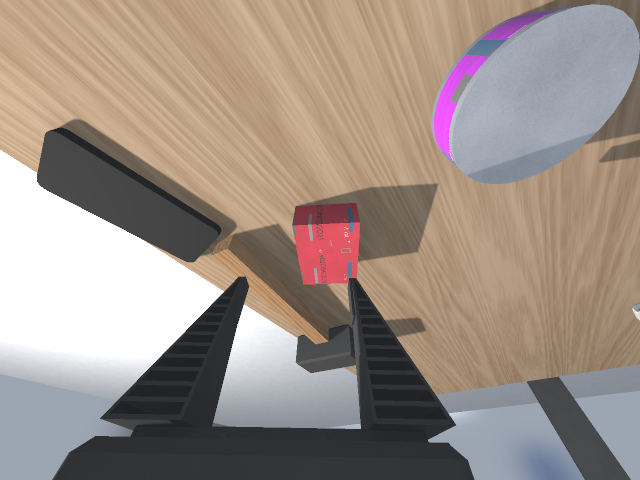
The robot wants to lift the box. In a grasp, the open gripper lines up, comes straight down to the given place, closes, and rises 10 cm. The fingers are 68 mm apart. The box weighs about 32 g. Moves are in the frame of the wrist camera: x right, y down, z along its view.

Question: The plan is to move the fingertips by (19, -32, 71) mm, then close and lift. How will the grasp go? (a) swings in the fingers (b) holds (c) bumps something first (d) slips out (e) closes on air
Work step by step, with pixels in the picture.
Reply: Open fingertips: (289, 236) and (358, 237)
Their height above the table: 7 mm
Way in: clear.
The fingers overlap it by 22 mm from their tips.
Width at the pads: 56 mm
Once gripped, the pads press on it about 5° from head-on.
Weight: about 32 g
Center of mass: (327, 246), 6 mm horizontally from the middle of where it's gripped
The pads can hold that.
Answer: b

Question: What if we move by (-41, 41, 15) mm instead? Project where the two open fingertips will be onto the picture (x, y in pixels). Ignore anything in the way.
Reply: (199, 333) and (291, 334)

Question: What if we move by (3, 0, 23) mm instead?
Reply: (260, 276) and (347, 277)

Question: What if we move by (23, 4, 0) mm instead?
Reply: (282, 287) and (382, 288)

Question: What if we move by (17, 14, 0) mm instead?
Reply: (273, 302) and (373, 303)
